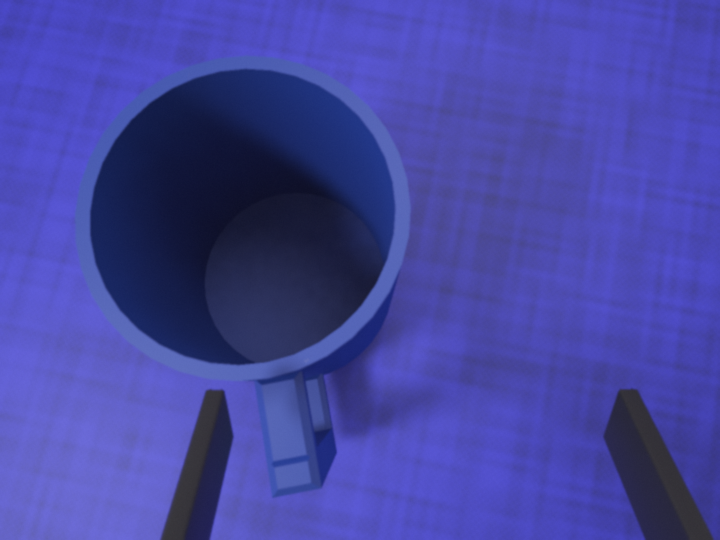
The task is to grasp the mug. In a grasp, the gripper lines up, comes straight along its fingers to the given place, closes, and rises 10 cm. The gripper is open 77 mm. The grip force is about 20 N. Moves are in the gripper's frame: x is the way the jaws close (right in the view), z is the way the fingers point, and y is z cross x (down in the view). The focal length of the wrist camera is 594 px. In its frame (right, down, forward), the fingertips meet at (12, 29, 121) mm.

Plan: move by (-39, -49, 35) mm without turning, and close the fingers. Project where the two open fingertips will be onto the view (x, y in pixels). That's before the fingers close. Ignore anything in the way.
(43, 118) and (413, 115)

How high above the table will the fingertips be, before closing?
124 mm

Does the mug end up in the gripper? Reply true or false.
false

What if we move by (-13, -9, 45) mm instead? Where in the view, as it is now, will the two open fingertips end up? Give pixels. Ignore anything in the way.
(209, 254) and (507, 252)

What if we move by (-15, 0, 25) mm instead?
(188, 331) and (510, 330)

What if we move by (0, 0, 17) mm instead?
(244, 354) and (583, 353)

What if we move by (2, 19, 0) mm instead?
(249, 470) and (596, 470)

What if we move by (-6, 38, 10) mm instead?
(234, 483) and (537, 483)

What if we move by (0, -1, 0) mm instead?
(230, 409) and (609, 409)
